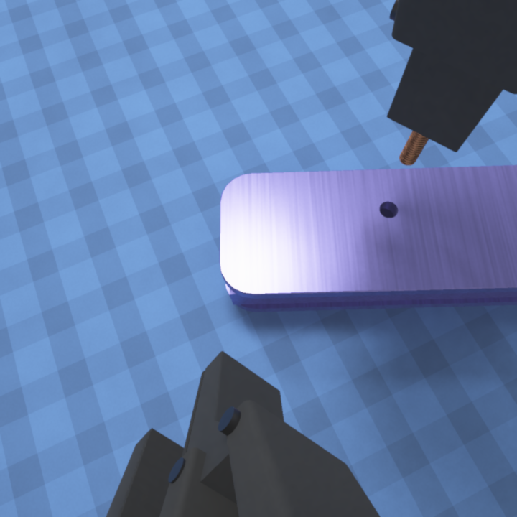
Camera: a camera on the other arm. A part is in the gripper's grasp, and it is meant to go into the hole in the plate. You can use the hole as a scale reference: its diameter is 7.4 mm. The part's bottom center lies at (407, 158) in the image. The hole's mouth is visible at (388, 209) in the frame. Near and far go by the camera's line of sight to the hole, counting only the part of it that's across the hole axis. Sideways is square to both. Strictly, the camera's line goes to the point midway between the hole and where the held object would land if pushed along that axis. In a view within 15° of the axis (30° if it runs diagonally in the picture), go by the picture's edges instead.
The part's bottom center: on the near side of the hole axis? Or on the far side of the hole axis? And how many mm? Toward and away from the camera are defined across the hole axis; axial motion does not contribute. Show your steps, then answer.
Bottom at (407, 158), hole at (388, 209)
Gap along the axis ≈ 23.2 mm
Pushed straight in, it lands at (388, 192)
Its miss has a component of 15.8 px to the far side
Scale that way ≈ 2.19 px/mm
Offset = 15.8 / 2.19 = 7.2 mm
=> 7.2 mm to the far side
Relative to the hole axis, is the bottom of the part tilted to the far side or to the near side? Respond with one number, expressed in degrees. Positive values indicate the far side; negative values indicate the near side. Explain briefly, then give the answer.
If it were straight, the part would be seen about 38° from end-on
It's seen about 38° from end-on
Its upper end leans 38 - 38 = 0°
=> 0
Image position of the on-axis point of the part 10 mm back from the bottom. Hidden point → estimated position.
(417, 141)
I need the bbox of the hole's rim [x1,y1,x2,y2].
[379, 201, 398, 218]
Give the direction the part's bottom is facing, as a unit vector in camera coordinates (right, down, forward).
[0.02, 0.35, 0.94]
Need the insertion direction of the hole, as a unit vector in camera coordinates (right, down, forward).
[0.02, 0.35, 0.94]
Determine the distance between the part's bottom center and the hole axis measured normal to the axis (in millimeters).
8.0
